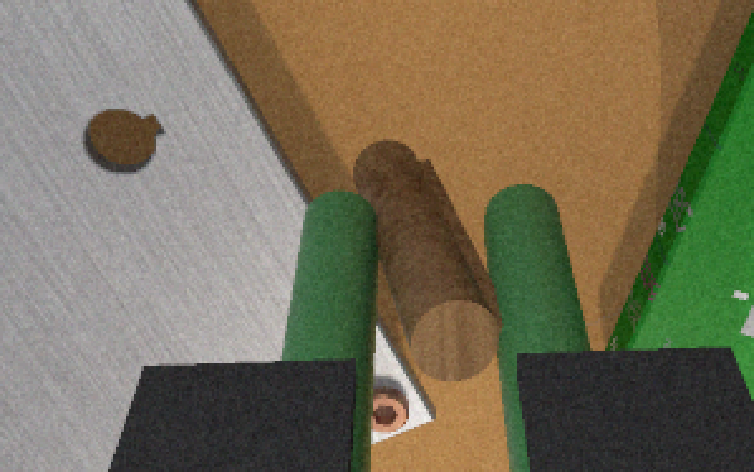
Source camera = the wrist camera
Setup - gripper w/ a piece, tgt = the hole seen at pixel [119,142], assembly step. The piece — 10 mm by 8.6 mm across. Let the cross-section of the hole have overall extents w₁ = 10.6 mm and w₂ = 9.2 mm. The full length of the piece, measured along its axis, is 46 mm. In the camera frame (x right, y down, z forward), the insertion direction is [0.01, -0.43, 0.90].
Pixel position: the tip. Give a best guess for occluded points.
[386, 171]

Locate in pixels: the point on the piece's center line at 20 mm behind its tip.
[411, 233]

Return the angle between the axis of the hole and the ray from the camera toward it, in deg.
27

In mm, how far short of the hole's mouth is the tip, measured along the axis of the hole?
5.3 mm

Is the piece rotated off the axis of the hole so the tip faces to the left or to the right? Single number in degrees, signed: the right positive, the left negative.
-8

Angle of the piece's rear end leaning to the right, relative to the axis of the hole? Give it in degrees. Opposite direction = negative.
8

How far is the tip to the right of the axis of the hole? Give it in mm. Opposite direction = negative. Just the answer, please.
34.0

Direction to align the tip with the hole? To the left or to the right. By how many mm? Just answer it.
34.0 mm left

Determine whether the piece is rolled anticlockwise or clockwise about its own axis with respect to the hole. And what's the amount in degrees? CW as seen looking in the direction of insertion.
24 degrees clockwise

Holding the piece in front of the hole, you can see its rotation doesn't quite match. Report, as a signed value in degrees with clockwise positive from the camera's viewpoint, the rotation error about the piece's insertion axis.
+24 degrees

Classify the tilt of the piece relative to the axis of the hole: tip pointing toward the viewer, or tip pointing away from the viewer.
away

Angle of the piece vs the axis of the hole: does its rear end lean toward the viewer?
yes
